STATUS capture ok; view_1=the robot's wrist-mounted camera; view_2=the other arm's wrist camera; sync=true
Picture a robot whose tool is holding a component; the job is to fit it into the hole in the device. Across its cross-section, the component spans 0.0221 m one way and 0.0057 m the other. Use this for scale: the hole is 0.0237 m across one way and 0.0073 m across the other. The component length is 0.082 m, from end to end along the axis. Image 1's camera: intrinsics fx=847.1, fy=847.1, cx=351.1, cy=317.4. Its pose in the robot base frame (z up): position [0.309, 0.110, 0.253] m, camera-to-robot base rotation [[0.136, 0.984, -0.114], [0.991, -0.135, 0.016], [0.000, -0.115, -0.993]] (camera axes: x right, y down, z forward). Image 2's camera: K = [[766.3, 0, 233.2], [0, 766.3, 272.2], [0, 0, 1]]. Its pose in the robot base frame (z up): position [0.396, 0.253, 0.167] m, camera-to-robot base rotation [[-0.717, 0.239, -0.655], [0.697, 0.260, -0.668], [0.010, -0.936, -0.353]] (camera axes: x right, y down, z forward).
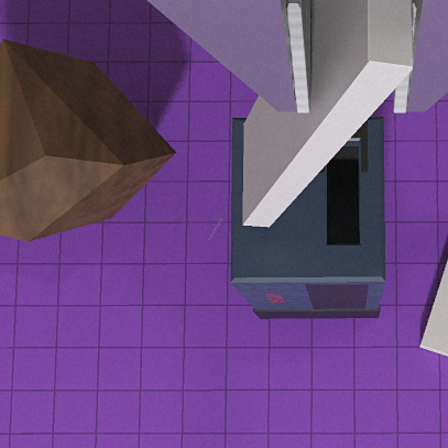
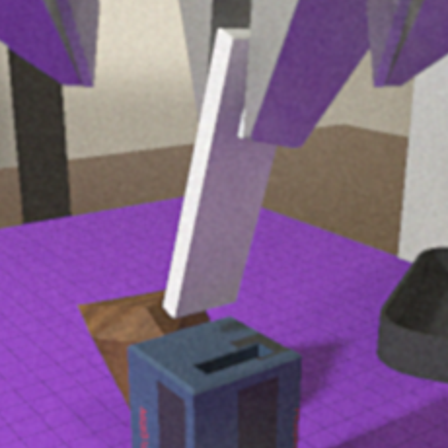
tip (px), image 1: (256, 175)
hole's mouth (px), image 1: (343, 191)
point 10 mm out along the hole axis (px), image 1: (342, 179)
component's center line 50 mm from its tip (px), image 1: (318, 83)
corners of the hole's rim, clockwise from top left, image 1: (326, 140), (358, 140), (359, 243), (327, 243)
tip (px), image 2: (200, 304)
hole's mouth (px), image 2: (234, 357)
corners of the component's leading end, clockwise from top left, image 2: (163, 306), (225, 291), (235, 302), (173, 318)
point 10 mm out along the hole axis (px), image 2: (234, 325)
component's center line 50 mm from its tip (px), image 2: (235, 154)
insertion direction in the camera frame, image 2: [-0.01, 0.94, 0.35]
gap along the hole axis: 9.6 mm
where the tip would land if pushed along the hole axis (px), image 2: (200, 334)
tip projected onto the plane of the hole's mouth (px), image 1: (261, 187)

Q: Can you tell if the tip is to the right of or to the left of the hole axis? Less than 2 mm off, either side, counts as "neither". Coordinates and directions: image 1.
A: left

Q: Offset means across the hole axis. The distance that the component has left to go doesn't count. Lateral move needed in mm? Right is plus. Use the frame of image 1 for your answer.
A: 17.7 mm

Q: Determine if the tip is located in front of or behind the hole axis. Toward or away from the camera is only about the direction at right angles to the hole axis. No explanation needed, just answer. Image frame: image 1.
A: behind

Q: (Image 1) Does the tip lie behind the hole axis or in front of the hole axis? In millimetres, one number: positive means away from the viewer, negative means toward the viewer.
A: 4.8

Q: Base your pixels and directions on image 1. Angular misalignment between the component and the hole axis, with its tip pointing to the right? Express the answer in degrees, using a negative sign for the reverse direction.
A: -17

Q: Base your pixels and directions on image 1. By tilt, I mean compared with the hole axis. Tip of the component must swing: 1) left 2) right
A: 2

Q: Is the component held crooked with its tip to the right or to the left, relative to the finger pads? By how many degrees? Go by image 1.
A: left, 18°
